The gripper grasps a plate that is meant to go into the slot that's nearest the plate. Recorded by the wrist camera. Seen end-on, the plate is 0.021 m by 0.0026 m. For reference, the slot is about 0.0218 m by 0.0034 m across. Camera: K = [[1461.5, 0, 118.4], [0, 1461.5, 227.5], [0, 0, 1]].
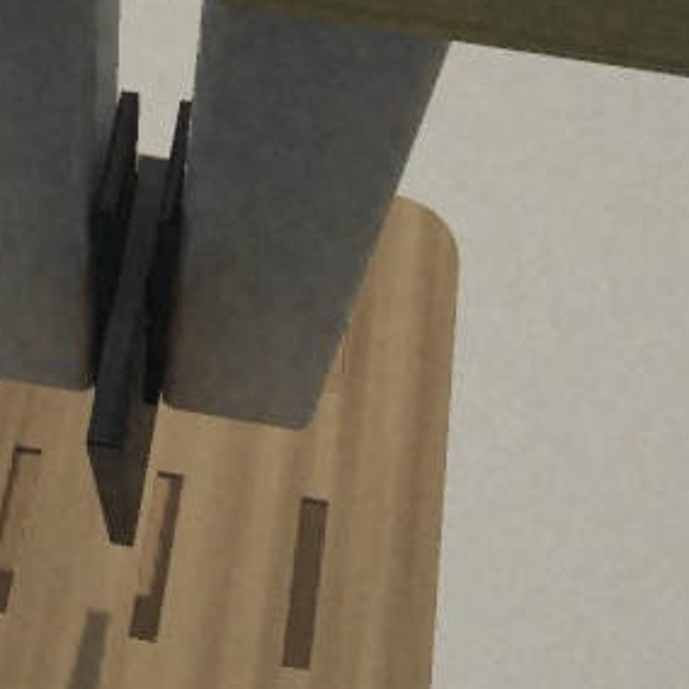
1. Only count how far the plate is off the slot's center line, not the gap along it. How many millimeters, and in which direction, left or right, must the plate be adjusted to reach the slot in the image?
3.6 mm, right
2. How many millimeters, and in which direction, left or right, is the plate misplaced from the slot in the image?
3.6 mm, left
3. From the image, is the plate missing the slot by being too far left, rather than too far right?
Yes
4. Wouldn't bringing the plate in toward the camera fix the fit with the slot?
Yes
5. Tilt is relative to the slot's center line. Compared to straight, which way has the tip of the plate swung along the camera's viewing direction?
Away from the camera
